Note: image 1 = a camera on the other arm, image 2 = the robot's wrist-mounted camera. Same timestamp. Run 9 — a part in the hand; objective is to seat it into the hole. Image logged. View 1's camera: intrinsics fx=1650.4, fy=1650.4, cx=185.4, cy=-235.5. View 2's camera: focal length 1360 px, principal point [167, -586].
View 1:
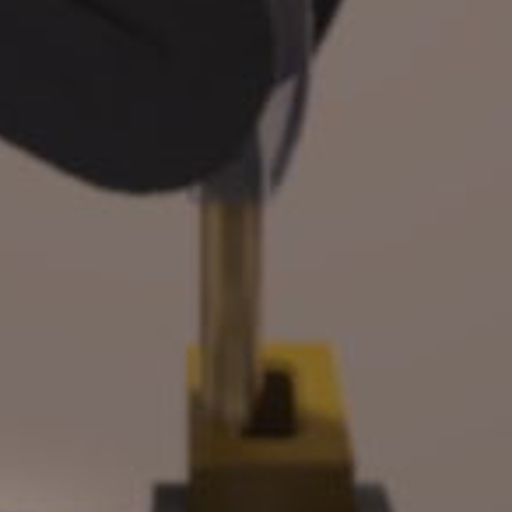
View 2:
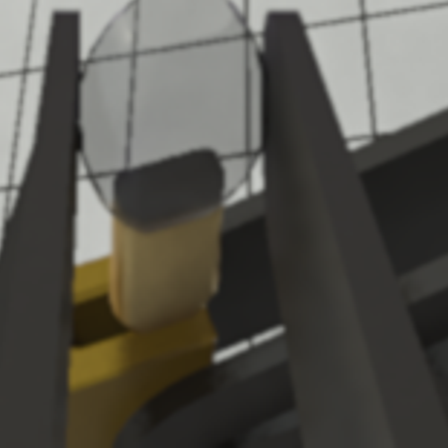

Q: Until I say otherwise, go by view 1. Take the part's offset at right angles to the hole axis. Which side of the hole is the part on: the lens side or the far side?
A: the lens side
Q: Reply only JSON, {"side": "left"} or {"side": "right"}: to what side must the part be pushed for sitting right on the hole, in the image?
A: {"side": "right"}
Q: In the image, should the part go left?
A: No
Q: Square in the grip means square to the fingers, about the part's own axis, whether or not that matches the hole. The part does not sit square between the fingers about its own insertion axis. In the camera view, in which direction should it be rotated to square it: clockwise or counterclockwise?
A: Clockwise
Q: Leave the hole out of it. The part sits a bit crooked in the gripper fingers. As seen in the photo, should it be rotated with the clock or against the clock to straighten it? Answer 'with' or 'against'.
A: with
